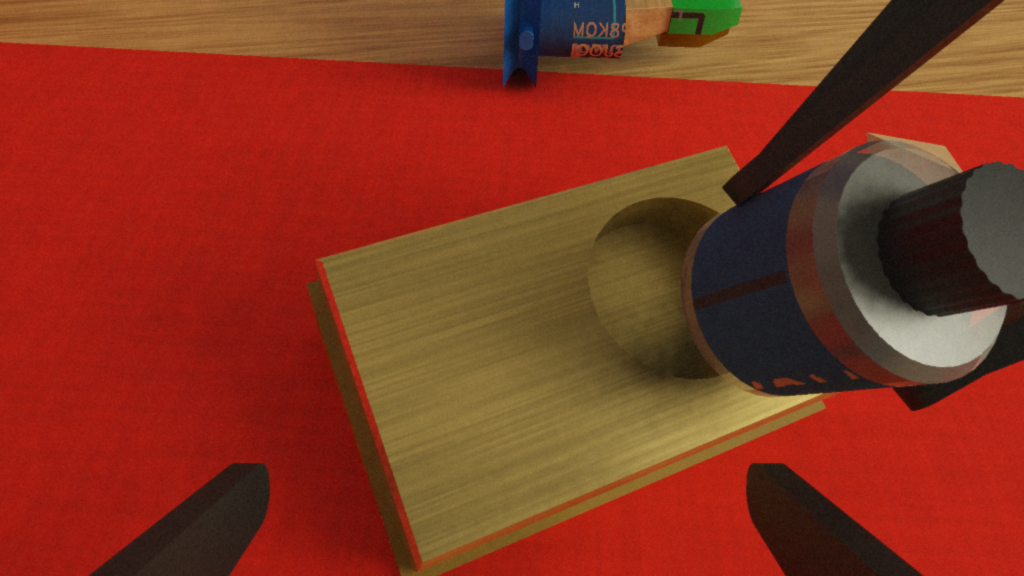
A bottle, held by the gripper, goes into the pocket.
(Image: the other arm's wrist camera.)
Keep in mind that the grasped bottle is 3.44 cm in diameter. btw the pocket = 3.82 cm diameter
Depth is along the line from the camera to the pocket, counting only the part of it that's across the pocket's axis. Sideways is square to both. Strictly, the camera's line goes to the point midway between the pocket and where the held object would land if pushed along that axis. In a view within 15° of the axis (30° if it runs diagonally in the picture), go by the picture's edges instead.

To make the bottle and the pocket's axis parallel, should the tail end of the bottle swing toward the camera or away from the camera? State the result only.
Toward

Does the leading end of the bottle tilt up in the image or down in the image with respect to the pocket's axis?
Up

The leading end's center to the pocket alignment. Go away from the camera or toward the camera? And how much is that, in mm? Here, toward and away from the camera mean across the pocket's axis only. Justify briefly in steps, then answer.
Leading end at (757, 301), pocket at (682, 283)
Gap along the axis ≈ 10.8 mm
Pushed straight in, it lands at (729, 320)
Its miss has a component of 11.6 px away from the camera
Scale that way ≈ 4.41 px/mm
Offset = 11.6 / 4.41 = 2.6 mm
Final answer: Toward, 2.6 mm
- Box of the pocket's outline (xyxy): [588, 197, 772, 378]
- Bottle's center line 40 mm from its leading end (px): (960, 244)
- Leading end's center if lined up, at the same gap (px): (706, 262)
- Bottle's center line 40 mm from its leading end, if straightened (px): (911, 195)
